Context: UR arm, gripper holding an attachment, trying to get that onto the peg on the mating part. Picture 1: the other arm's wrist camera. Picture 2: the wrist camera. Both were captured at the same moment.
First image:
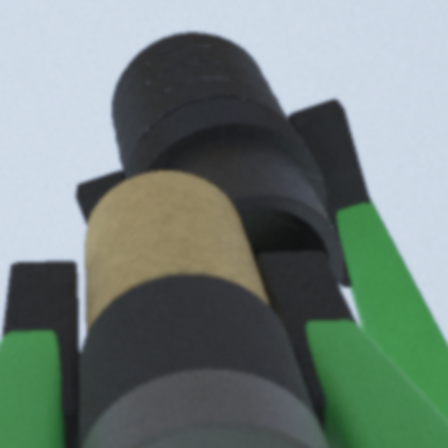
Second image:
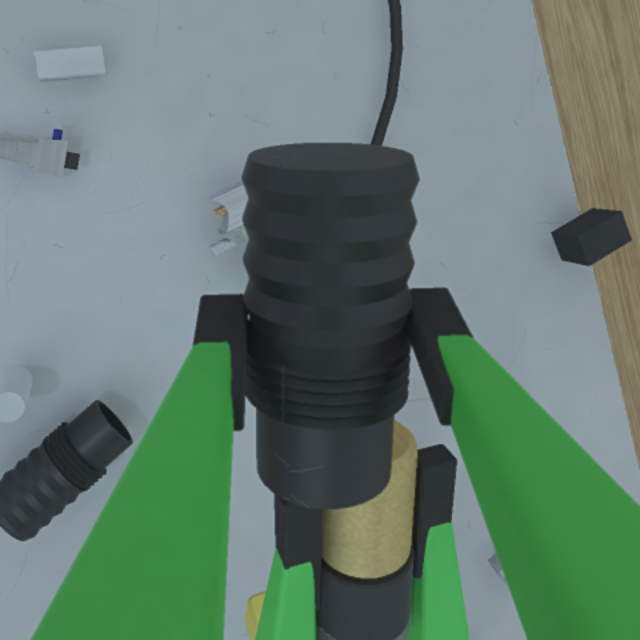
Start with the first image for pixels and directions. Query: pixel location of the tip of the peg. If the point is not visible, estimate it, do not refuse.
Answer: (162, 238)

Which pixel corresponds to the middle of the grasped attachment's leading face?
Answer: (251, 276)

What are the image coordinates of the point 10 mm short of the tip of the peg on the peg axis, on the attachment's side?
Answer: (157, 211)

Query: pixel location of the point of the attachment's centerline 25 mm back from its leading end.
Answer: (224, 201)

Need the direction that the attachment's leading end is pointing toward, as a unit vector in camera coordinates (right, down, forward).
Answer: [0.07, 0.47, -0.88]

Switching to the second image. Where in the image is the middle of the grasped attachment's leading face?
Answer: (323, 466)

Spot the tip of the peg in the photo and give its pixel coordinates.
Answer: (365, 436)

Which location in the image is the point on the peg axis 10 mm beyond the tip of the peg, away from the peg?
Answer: (366, 402)

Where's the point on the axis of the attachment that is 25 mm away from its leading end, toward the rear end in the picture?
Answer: (325, 368)

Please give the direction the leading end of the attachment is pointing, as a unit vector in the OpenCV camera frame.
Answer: [0.01, 0.96, 0.29]

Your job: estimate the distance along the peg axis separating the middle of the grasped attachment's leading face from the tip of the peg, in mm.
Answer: 1.5

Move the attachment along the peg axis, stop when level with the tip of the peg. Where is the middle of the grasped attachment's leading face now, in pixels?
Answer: (323, 471)

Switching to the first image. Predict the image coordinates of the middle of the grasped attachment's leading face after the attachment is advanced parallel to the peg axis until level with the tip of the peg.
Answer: (253, 280)

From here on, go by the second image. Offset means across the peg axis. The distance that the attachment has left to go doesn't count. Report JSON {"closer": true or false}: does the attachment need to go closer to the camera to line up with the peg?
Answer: {"closer": false}

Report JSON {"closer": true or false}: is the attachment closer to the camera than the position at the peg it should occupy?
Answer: {"closer": true}

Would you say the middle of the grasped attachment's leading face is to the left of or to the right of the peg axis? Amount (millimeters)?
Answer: 9.9 mm left

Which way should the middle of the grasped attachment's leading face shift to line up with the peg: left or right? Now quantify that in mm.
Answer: 9.9 mm right

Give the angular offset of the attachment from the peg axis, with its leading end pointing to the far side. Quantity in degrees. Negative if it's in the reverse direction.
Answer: -5.3

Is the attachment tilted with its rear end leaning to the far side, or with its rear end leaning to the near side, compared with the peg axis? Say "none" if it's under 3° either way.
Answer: far side
